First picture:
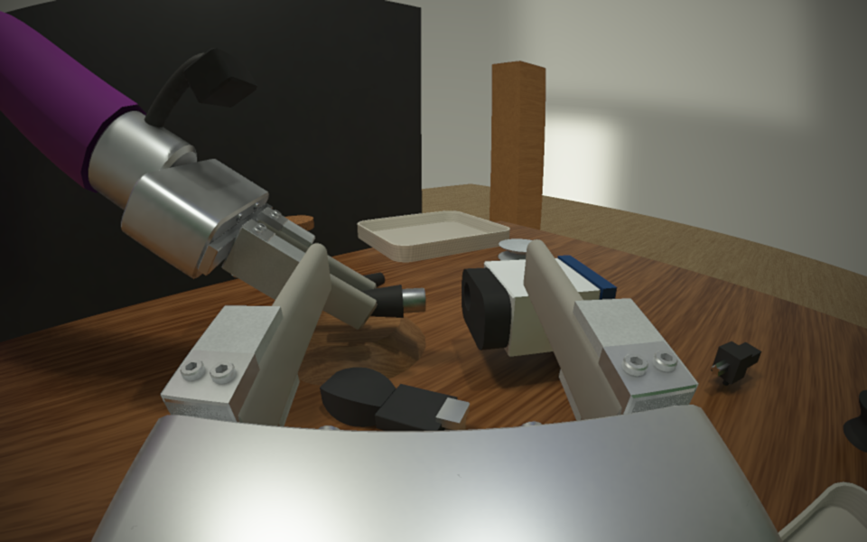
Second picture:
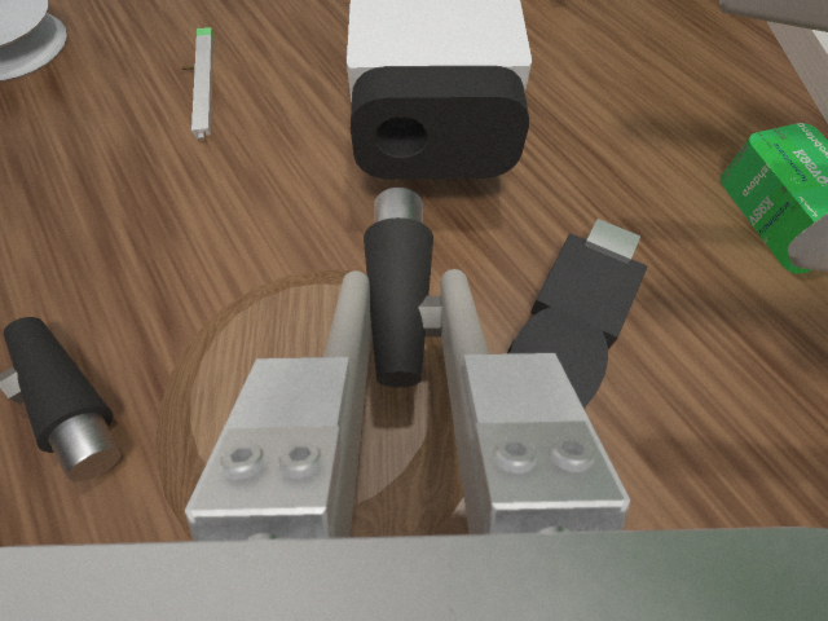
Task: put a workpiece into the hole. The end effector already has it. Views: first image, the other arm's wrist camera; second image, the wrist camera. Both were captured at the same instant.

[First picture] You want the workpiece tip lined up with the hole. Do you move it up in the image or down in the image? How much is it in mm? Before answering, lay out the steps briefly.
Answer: Tip at (424, 299), hole at (467, 296)
Gap along the axis ≈ 27.7 mm
Pushed straight in, it lands at (466, 297)
Its miss has a component of 0.7 px down in the image
Scale that way ≈ 1.54 px/mm
Offset = 0.7 / 1.54 = 0.5 mm
So: up, 0.5 mm

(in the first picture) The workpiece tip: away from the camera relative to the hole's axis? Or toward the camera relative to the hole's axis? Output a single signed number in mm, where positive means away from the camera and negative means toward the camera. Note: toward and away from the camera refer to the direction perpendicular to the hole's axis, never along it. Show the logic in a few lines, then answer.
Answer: The first picture: tip at (424, 299), hole at (467, 296)
The second picture: tip at (398, 203), hole at (401, 138)
Let g be the gap along the axis, d the offset away from the first picture's camera, and s the offset downward in the first picture
s ≈ 0.5 mm
In the first picture it looks 27.3 mm out along the axis: 0.98 g + 0.22 d = 27.3
In the second picture it looks -1.1 mm across the axis (right is positive): -0.91 d + 0.41 s = -1.1
Solving: g = 27.5 mm, d = 1.4 mm
So: +1.4
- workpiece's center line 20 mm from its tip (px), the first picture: (393, 301)
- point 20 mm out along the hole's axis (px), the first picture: (436, 298)
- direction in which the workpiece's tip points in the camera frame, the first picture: [0.99, -0.05, 0.13]
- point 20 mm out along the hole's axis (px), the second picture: (401, 182)
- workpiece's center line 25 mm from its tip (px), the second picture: (398, 268)
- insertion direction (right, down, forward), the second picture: [-0.02, -0.88, 0.48]
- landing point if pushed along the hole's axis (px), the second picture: (398, 140)
